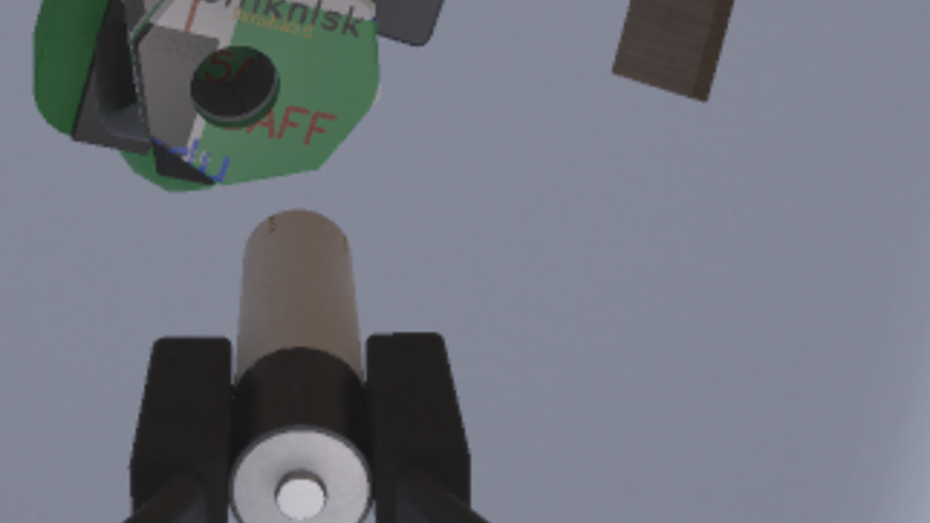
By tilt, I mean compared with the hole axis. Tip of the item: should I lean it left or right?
Left.
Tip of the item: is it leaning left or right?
Right.
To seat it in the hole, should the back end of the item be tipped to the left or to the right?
right
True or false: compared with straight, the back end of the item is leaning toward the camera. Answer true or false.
true
